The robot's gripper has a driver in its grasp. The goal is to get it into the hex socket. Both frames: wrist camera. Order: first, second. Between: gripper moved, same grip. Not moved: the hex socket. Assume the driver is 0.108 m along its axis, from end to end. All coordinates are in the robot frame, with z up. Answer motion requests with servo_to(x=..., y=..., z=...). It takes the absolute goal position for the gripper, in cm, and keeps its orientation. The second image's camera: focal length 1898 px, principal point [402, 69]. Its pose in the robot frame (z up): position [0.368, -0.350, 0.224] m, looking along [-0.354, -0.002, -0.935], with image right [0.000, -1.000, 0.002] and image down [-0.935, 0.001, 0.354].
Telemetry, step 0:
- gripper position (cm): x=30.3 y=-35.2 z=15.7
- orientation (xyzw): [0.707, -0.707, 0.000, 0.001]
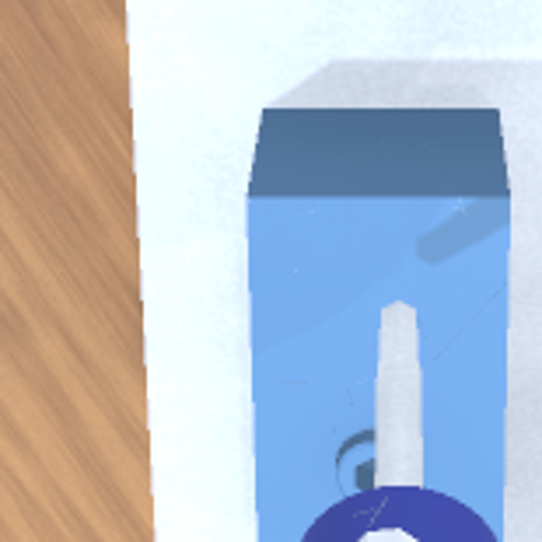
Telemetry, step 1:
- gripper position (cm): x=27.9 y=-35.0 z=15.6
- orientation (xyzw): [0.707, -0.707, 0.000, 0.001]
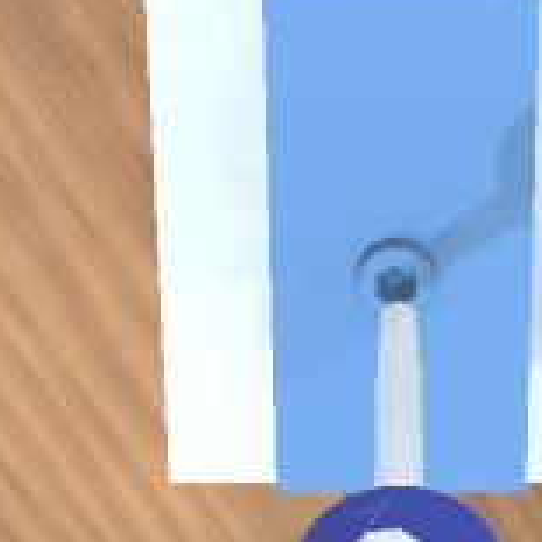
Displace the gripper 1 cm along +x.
servo_to(x=28.9, y=-35.0, z=15.6)

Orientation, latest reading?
[0.707, -0.707, 0.000, 0.001]
